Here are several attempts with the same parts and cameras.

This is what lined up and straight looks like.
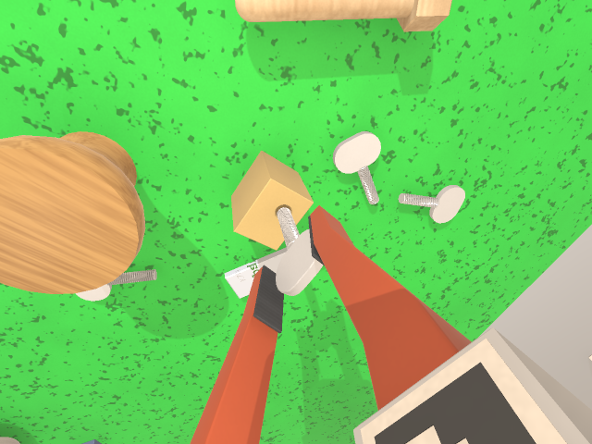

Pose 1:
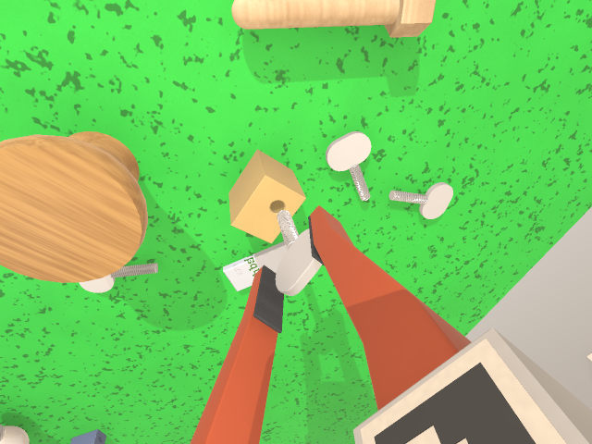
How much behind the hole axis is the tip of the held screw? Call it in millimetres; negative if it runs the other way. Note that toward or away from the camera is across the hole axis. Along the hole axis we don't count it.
-0.8
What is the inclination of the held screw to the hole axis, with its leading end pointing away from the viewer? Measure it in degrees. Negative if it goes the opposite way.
2
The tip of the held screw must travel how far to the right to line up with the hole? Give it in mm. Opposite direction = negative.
-1.3
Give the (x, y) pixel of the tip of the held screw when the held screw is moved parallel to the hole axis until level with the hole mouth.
[279, 205]

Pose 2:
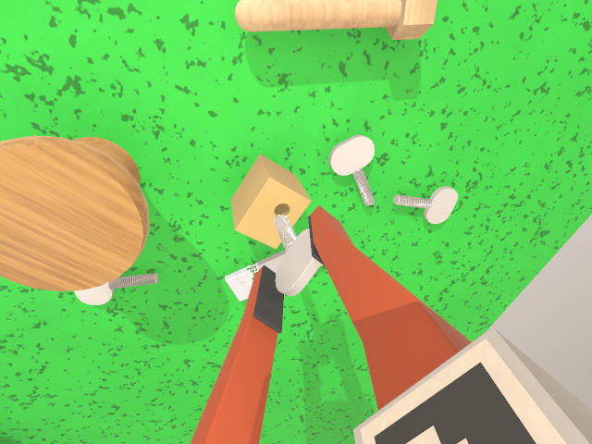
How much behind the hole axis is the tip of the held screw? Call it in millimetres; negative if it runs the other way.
1.0
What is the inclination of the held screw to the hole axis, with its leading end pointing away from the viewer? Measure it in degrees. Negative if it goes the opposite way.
3
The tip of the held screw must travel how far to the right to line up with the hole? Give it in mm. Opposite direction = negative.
2.1
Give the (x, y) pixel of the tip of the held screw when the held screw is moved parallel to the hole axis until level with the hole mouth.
[278, 214]

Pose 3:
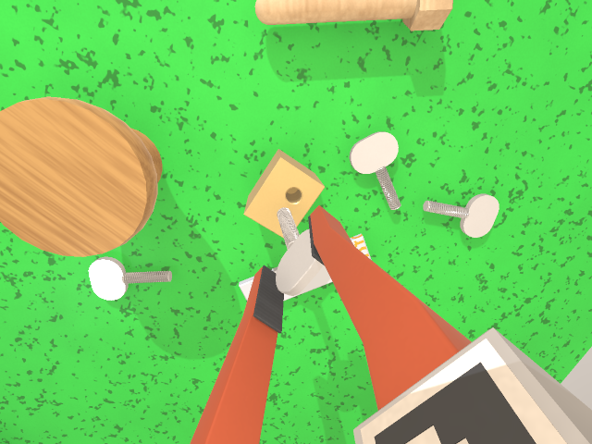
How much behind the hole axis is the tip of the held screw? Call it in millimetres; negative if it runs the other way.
6.2
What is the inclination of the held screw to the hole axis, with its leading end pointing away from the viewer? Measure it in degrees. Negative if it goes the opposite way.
-15
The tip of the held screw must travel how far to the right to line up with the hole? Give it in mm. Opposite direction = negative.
5.5
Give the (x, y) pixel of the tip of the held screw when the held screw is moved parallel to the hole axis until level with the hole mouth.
[283, 212]

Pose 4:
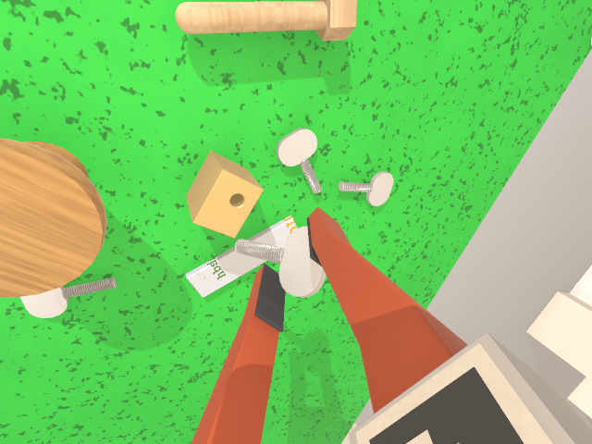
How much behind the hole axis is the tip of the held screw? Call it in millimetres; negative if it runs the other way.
5.4
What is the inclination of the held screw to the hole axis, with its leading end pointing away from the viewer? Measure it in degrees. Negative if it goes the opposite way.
0
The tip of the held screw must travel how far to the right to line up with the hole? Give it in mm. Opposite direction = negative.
8.1
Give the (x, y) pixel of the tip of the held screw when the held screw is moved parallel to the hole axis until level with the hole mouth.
[226, 217]

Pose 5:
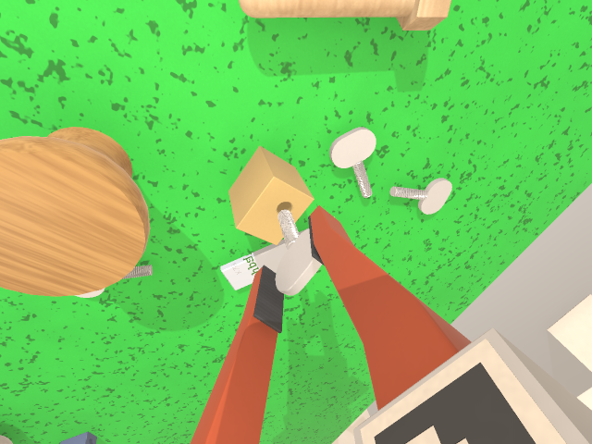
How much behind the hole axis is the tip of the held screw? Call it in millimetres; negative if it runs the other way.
0.5
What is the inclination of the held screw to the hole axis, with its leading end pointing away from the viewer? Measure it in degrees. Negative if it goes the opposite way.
7
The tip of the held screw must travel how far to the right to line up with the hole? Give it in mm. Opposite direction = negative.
1.2
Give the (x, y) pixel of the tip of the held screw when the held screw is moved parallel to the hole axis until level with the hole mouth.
[282, 211]

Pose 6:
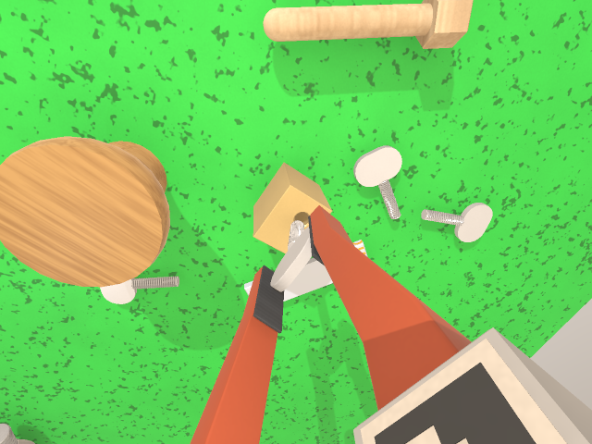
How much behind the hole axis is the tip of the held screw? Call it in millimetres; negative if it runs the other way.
2.1
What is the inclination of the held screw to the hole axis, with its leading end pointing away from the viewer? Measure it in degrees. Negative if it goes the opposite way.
11
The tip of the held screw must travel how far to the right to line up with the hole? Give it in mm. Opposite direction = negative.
2.7
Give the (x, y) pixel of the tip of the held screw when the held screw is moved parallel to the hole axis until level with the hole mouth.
[297, 225]
